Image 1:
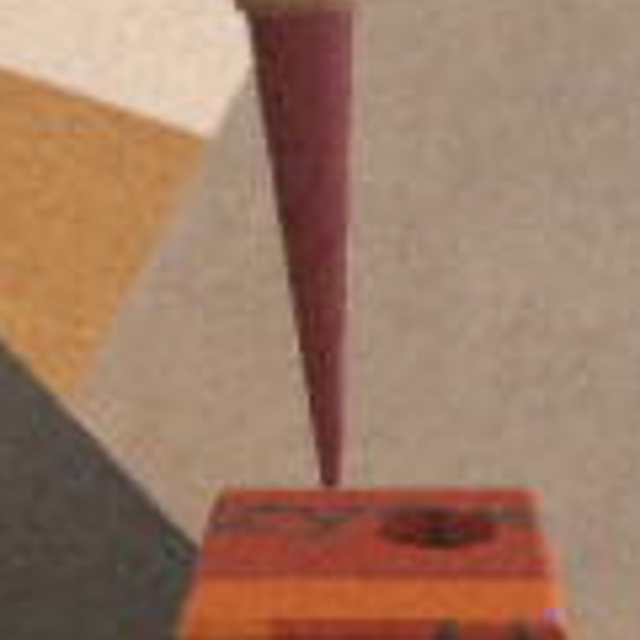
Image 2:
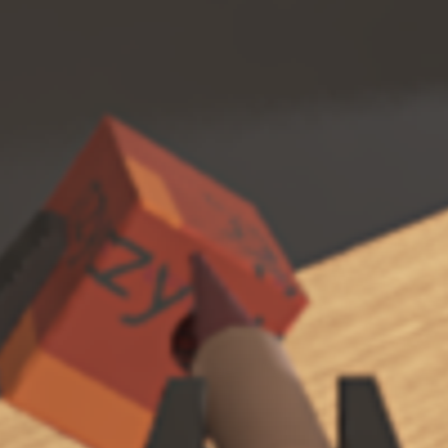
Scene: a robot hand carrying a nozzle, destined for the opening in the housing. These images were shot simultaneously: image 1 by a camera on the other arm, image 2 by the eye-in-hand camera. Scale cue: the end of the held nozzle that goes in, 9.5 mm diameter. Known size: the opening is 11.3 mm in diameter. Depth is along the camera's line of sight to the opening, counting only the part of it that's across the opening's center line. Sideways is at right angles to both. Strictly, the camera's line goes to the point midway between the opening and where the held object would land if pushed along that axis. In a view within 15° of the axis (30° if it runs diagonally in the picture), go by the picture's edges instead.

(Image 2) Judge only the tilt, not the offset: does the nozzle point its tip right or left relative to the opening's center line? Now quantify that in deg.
1° right
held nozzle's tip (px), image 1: (331, 484)
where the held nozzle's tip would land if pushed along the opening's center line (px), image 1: (331, 494)
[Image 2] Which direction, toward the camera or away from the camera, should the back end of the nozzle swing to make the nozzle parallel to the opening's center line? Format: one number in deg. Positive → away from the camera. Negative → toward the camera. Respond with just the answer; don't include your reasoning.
3
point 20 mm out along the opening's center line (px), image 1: (437, 306)
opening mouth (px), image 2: (207, 343)
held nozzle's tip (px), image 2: (195, 257)
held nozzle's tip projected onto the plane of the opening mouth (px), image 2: (194, 255)
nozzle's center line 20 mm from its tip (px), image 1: (317, 272)
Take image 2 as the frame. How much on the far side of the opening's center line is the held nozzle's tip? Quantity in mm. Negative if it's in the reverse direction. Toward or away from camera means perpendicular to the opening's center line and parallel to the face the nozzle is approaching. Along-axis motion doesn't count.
-13
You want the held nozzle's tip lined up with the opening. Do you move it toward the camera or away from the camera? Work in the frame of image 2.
away
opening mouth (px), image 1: (435, 528)
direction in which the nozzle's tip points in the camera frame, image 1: [0.06, 0.90, 0.43]
